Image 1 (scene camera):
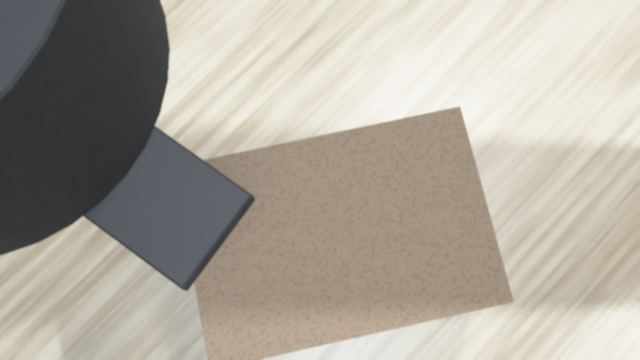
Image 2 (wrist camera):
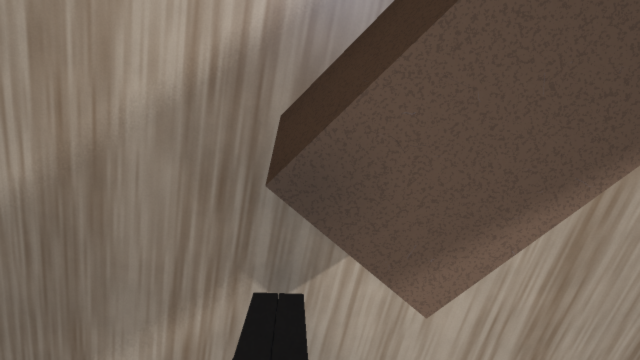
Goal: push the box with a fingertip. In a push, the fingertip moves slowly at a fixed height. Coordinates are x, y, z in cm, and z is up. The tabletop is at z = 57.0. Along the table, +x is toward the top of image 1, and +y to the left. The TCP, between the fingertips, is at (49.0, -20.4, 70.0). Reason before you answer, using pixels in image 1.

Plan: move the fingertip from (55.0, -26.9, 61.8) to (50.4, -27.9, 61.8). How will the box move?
Center of mass: (337, 242)
Path: (306, 106) to (325, 190)
Looking along the push, its line passes 0.1 cm right of the center of mass.
That leaves almost no lever to turn it.
Answer: It slides along with almost no turn.
